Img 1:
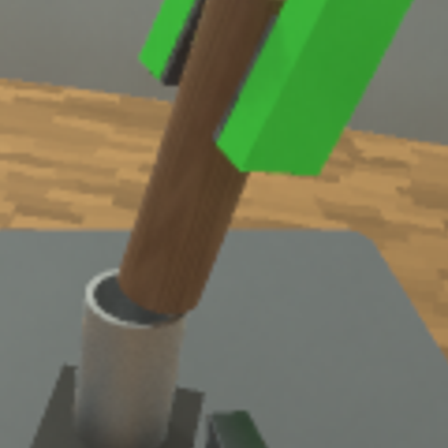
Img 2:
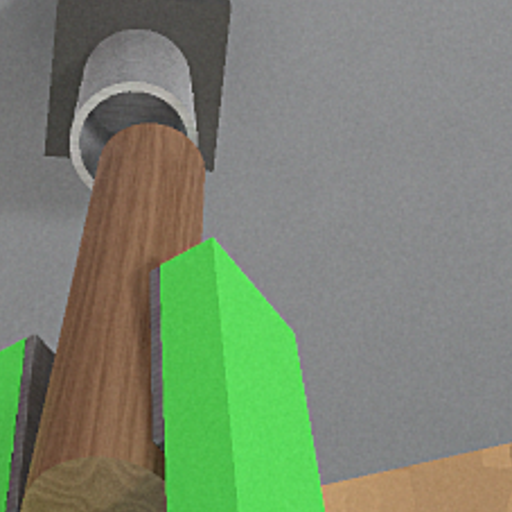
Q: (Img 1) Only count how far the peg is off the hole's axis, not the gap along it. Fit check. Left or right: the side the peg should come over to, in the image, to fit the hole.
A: Left
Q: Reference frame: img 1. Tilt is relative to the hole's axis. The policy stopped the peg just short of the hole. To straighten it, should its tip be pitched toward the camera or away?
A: Its tip should be pitched toward the camera.
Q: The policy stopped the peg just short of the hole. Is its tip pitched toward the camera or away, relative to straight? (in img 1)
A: Its tip is pitched away from the camera.
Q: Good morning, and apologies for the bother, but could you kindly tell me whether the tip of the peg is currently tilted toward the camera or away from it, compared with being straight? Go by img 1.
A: Away
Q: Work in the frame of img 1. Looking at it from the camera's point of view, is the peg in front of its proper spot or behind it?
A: behind
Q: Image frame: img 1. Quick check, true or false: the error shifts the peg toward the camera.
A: False
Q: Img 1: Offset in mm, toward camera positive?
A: -3.4 mm
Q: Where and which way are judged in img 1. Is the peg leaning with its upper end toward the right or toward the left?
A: Its upper end is leaning toward the right.
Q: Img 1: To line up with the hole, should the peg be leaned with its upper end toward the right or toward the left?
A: Its upper end should be leaned toward the left.
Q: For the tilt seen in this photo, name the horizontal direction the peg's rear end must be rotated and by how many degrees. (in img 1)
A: Left, 9.4°
